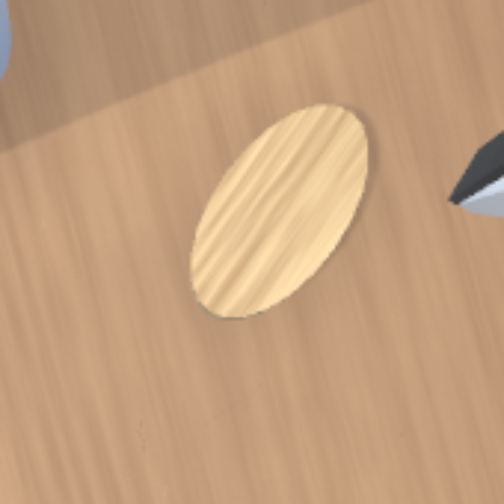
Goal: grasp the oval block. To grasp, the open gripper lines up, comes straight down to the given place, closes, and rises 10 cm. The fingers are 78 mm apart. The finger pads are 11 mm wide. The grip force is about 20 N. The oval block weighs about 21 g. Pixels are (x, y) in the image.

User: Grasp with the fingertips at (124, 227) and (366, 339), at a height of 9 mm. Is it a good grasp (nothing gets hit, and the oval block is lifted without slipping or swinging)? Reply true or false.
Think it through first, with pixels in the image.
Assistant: Way in: clear.
The fingers overlap it by 8 mm from their tips.
Width at the pads: 32 mm
Once gripped, the pads press on it about 15° from head-on.
Weight: about 21 g
Center of mass: (276, 216), 22 mm horizontally from the middle of where it's gripped
The pads can hold that.
Answer: true
